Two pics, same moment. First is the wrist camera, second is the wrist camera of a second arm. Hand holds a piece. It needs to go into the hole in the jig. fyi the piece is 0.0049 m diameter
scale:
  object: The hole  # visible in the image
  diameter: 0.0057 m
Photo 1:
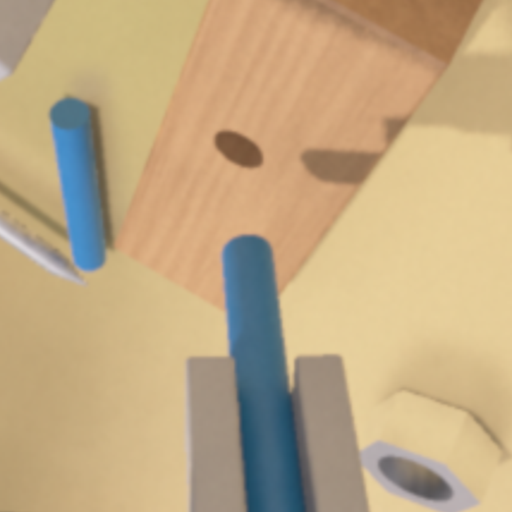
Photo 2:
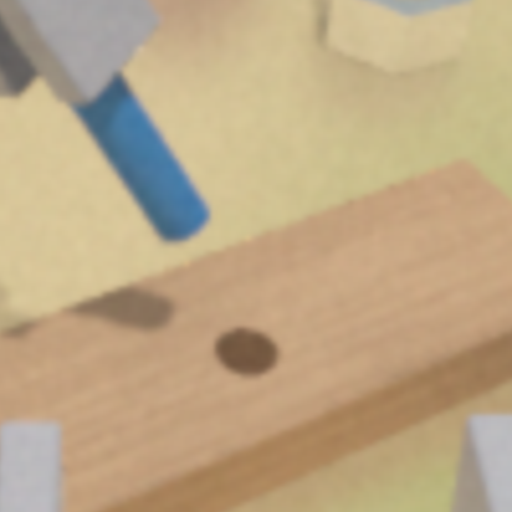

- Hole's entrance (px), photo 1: [238, 149]
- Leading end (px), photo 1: [247, 253]
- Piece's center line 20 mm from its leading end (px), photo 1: [263, 412]
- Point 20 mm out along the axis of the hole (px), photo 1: [146, 303]
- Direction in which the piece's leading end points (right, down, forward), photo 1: [0.00, -0.62, 0.79]
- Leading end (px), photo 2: [184, 223]
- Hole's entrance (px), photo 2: [246, 351]
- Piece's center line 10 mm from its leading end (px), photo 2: [126, 136]
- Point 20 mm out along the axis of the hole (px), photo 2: [280, 181]
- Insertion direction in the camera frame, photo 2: [-0.08, 0.73, 0.68]
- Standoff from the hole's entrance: 12 mm
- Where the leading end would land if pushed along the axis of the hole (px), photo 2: [169, 324]
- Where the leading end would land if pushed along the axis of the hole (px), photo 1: [301, 159]

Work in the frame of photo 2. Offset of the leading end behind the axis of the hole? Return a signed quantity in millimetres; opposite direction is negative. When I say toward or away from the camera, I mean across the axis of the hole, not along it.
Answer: 2

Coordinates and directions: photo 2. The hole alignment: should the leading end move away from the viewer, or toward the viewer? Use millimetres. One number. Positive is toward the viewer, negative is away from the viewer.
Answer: 2

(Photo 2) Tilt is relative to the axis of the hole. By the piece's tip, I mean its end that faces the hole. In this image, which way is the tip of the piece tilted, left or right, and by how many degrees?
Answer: Right, 34 degrees
